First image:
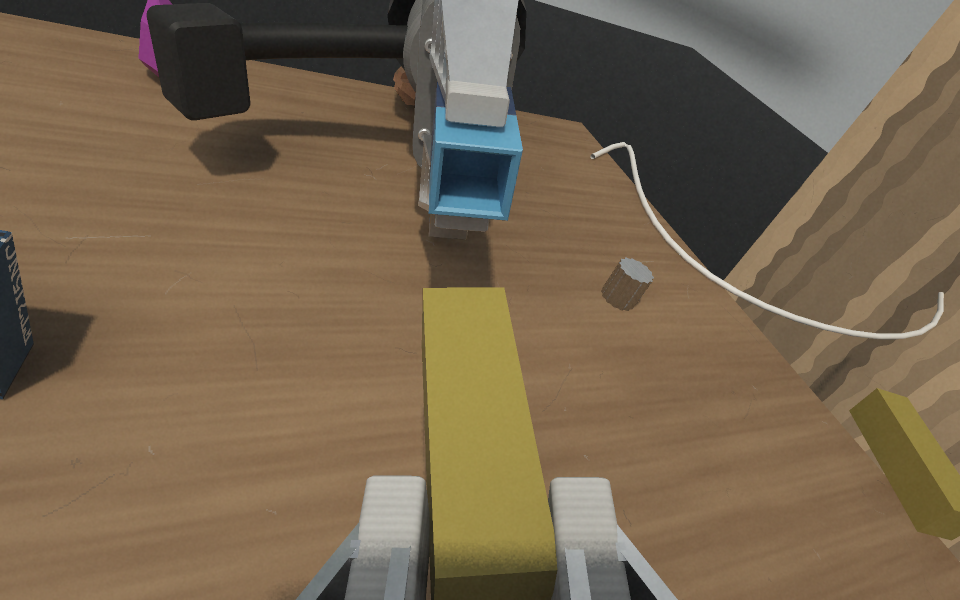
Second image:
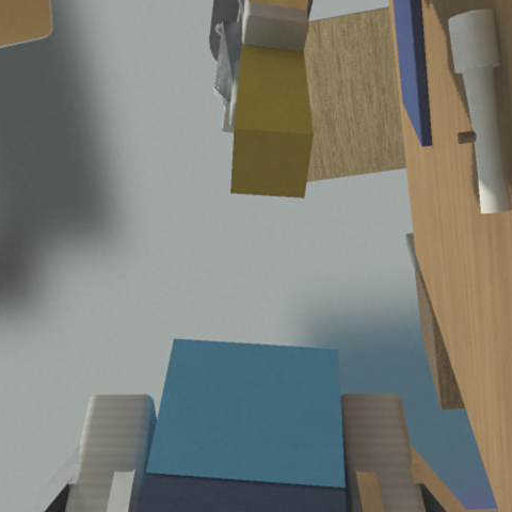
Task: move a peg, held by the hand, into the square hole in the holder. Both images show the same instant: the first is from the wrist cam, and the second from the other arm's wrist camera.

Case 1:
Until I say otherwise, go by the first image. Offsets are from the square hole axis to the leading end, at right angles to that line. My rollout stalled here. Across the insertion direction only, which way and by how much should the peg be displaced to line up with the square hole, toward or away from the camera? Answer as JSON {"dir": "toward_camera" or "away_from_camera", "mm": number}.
{"dir": "away_from_camera", "mm": 0.9}
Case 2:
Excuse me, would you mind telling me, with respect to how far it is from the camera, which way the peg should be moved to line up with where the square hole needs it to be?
Farther from the camera
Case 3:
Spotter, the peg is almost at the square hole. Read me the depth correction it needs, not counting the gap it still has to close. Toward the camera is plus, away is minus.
-0.9 mm
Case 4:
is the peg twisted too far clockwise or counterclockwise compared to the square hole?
counterclockwise
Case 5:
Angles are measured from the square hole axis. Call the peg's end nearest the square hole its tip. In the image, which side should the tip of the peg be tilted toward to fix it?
Right
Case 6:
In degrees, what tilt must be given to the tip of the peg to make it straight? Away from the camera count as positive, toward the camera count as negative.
-2°
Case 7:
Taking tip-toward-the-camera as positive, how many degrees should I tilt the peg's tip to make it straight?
2 degrees
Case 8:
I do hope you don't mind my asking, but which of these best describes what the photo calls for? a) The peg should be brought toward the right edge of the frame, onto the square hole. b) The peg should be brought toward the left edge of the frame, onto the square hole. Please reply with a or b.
a
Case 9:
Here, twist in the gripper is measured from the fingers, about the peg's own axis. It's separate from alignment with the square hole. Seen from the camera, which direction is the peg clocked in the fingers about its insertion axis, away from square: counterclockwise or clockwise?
clockwise
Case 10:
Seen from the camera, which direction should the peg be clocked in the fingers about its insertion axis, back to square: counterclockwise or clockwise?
counterclockwise
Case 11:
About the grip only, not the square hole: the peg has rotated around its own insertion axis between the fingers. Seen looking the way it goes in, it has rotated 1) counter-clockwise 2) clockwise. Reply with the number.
2
